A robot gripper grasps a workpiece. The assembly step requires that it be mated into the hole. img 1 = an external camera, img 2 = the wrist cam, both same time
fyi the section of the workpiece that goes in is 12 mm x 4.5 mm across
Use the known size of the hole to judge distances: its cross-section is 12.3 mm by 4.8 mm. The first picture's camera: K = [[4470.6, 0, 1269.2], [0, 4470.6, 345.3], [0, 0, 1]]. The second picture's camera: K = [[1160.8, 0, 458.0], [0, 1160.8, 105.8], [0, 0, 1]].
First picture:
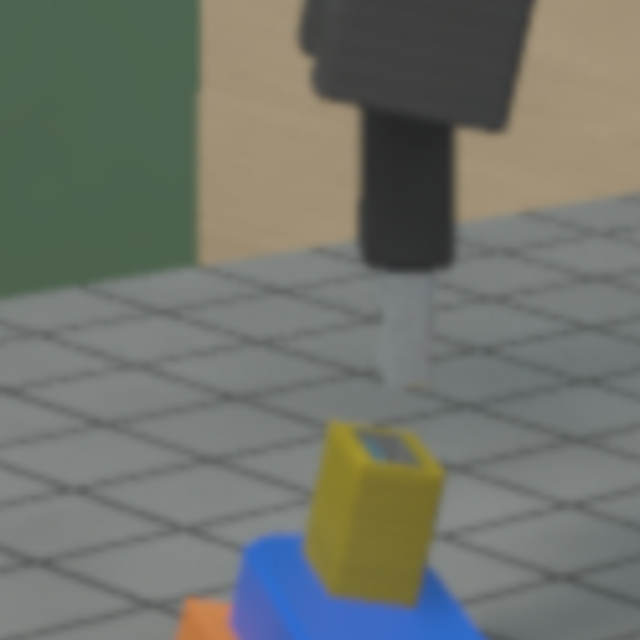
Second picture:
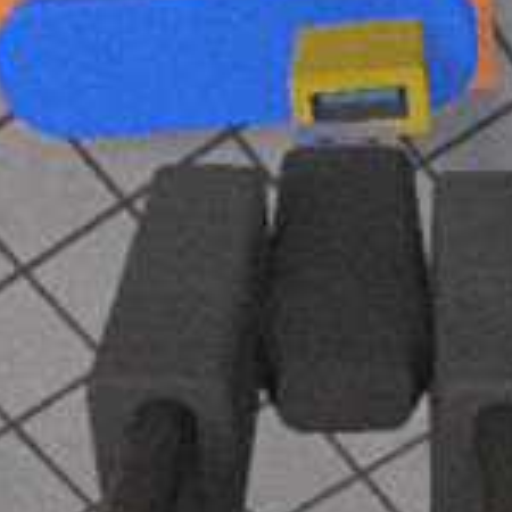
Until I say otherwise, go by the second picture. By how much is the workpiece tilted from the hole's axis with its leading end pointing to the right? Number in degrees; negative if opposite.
-1
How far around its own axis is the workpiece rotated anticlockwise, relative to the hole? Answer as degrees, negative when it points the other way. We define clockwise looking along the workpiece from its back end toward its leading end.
-7
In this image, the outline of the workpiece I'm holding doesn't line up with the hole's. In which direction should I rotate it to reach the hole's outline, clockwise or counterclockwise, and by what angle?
Counterclockwise, 7°.
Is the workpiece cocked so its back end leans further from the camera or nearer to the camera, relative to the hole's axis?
nearer
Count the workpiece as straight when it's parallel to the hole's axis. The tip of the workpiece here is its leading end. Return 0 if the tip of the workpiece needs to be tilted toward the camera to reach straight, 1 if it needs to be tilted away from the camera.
0
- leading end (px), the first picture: [404, 376]
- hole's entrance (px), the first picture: [387, 448]
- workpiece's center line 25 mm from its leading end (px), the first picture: [407, 133]
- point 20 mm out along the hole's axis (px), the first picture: [428, 260]
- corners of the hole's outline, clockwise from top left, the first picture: [352, 428], [398, 435], [422, 467], [376, 461]
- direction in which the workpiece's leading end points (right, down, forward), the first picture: [-0.05, 0.98, 0.19]
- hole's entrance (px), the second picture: [359, 105]
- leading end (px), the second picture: [347, 140]
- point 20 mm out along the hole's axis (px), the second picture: [354, 200]
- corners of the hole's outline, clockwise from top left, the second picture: [307, 93], [407, 85], [410, 118], [313, 126]
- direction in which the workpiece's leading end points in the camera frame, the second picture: [-0.09, -0.35, 0.93]
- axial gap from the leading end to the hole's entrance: 8.0 mm
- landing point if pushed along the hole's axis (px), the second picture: [350, 105]
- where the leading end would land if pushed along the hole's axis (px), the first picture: [388, 450]
